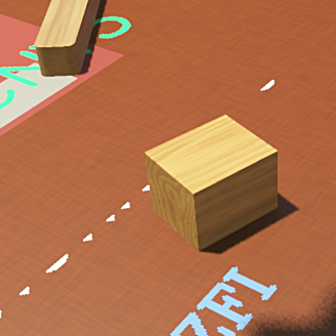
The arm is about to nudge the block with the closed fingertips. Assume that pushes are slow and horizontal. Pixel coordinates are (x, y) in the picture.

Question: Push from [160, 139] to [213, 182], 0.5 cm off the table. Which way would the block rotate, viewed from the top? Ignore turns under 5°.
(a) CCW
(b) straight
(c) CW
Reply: c
